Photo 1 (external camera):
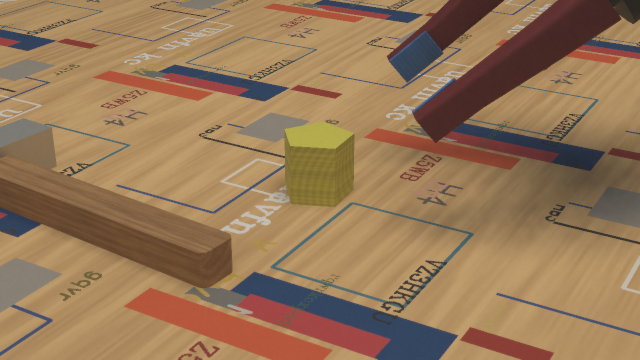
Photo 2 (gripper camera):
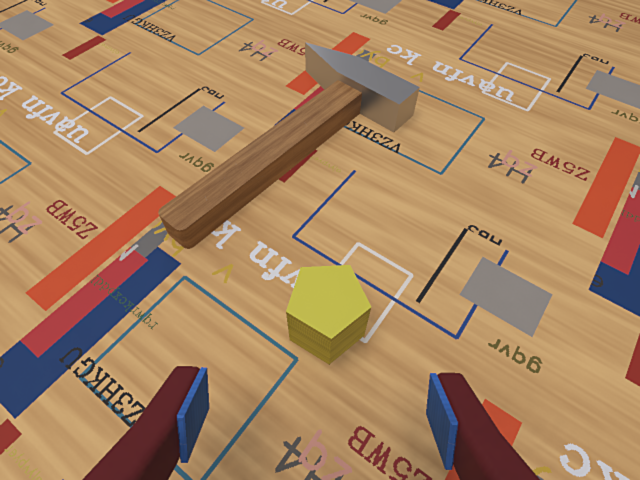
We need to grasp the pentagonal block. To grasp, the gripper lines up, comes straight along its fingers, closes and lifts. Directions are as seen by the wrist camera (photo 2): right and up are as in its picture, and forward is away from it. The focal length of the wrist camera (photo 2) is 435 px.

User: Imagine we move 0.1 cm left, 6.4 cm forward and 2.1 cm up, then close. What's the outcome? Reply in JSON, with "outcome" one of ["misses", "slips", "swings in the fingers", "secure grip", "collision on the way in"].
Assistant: {"outcome": "secure grip"}

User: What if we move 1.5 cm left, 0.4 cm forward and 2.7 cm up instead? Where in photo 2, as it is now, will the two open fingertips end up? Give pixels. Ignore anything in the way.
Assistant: (169, 306) and (381, 311)
